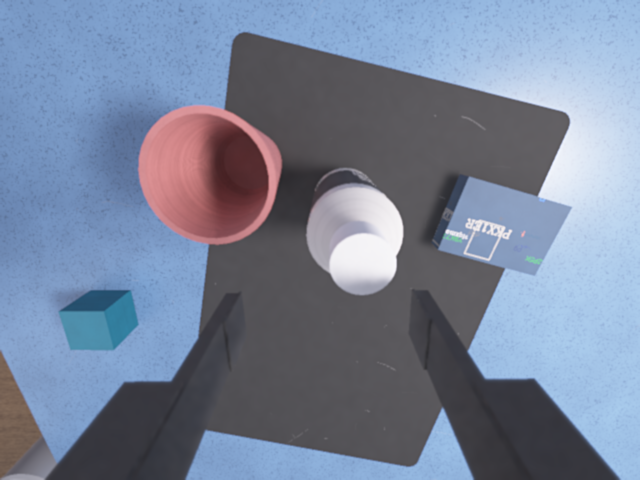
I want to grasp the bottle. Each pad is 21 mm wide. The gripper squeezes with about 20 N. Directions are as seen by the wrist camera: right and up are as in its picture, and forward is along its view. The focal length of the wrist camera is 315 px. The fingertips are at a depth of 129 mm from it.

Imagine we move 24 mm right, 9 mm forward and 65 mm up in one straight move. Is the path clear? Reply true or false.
true

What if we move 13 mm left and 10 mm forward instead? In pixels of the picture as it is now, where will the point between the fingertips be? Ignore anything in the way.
(297, 307)

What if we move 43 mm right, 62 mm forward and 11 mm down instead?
(394, 307)

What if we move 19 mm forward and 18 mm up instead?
(325, 265)

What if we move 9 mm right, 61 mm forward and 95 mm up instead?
(339, 132)
